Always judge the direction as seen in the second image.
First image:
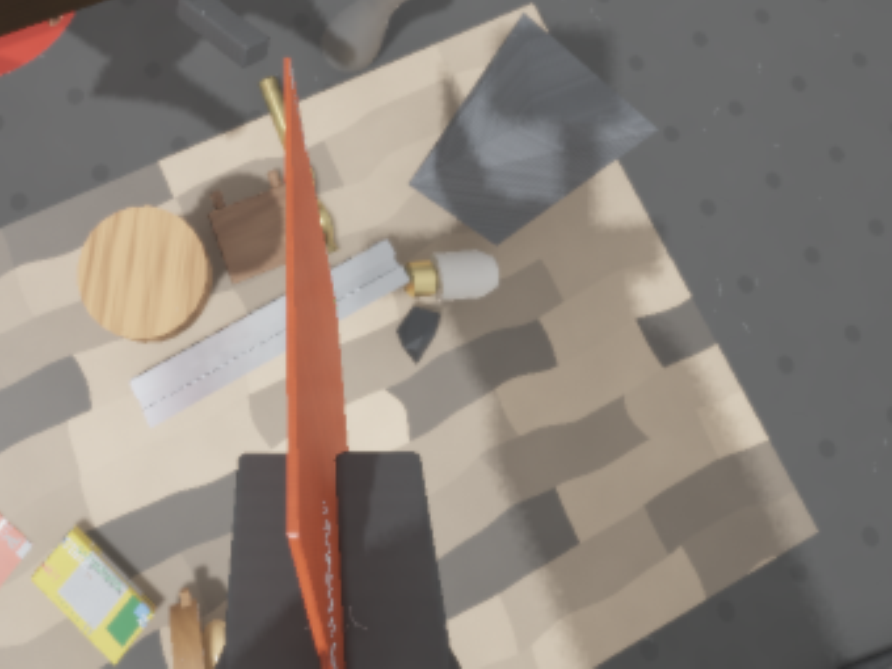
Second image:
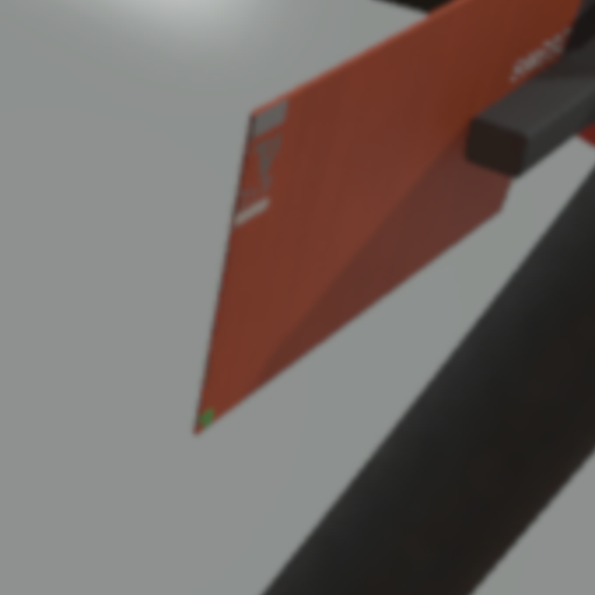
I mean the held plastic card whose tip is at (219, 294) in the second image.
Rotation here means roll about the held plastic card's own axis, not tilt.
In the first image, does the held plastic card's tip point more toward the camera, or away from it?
away

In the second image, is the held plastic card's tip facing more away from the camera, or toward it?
toward

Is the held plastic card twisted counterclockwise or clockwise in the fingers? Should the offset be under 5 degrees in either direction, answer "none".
clockwise
